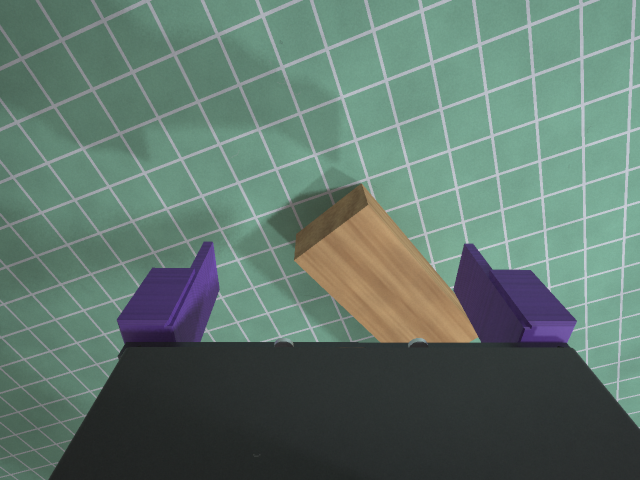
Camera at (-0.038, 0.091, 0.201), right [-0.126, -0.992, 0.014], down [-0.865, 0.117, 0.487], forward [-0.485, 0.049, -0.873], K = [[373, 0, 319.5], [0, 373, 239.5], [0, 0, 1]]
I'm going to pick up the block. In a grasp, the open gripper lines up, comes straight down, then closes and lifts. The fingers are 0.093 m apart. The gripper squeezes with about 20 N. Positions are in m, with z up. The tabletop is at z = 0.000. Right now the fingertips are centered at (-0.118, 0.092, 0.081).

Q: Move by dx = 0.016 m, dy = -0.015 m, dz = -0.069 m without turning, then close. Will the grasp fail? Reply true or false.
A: true

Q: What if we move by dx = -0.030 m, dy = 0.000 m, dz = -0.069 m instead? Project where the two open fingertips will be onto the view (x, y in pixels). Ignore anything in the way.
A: (257, 243) and (415, 244)

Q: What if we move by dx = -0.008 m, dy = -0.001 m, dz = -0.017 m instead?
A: (233, 258) and (447, 260)

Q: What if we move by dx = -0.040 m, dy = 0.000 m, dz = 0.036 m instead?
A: (223, 418) and (486, 417)

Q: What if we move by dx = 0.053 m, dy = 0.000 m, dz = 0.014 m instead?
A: (156, 137) and (484, 141)
